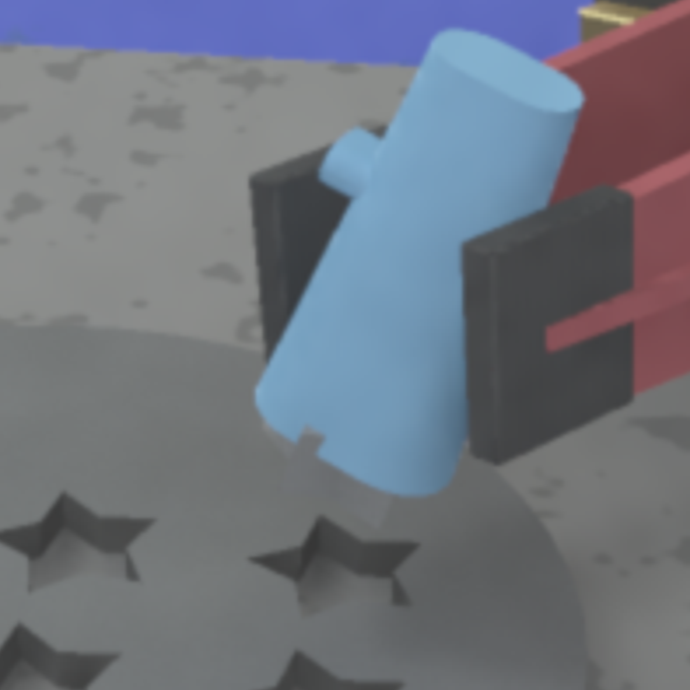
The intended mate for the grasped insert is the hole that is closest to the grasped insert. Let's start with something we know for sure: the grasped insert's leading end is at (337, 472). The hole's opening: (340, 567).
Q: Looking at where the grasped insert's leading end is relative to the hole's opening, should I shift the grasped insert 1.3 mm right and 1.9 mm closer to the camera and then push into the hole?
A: No. That move goes the wrong way. Tilt the grasped insert's back end 16° left, pivoting on its tip. Twist it 21° counterclockwise, as seen from its back end. Shift the grasped insert 1.3 mm right and 1.9 mm farther from the camera. Then slide it straight in.
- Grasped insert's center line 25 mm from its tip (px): (405, 311)
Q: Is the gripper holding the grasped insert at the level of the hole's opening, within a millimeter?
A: No
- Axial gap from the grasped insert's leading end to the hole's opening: 16.2 mm
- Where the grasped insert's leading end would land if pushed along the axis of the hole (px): (330, 575)
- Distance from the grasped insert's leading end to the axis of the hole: 2.3 mm
